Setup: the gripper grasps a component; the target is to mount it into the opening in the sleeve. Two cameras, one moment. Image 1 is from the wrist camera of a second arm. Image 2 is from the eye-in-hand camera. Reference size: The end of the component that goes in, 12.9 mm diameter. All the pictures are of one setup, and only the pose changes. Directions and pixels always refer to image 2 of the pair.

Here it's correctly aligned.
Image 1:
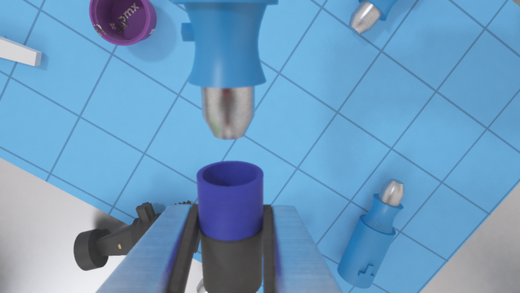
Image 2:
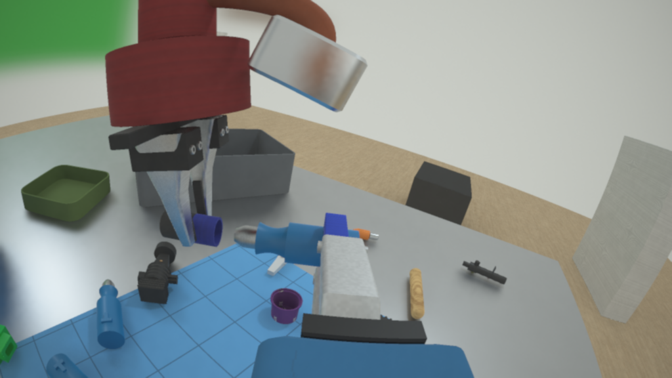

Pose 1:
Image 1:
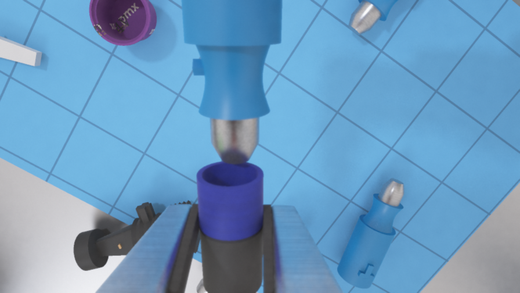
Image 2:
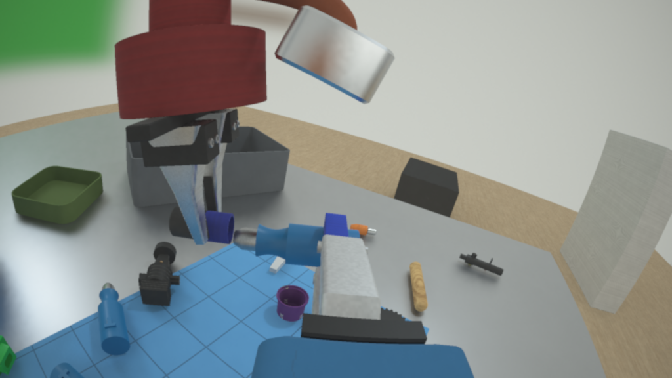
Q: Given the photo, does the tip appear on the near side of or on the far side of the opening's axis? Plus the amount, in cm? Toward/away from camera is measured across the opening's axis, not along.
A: 0.14 cm to the far side
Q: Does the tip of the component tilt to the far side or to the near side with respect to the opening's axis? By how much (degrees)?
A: 0°
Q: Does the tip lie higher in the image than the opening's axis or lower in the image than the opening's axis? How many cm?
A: 0.45 cm lower
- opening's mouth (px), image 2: (230, 228)
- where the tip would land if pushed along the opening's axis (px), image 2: (230, 236)

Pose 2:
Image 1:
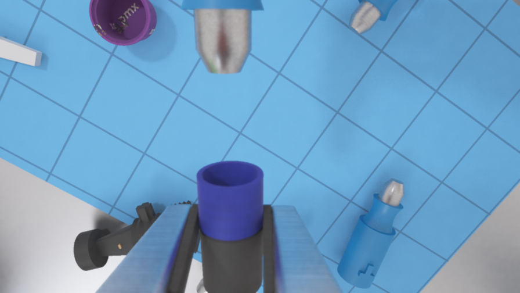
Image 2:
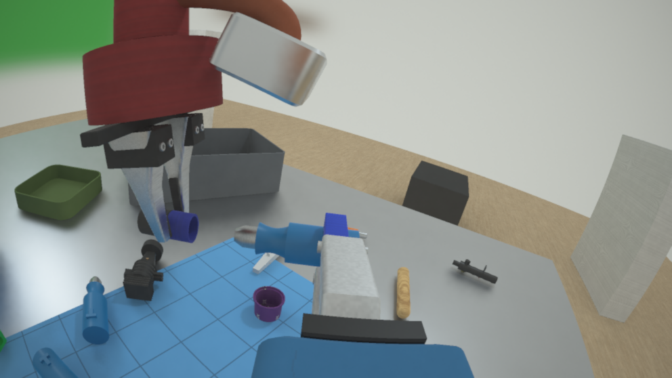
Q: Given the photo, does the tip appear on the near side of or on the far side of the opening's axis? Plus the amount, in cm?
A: 0.07 cm to the far side
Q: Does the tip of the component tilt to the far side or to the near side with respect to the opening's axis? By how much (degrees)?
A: 0°
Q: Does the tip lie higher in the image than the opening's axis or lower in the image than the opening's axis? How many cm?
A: 0.02 cm higher
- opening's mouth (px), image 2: (193, 228)
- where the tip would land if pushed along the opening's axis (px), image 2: (193, 228)
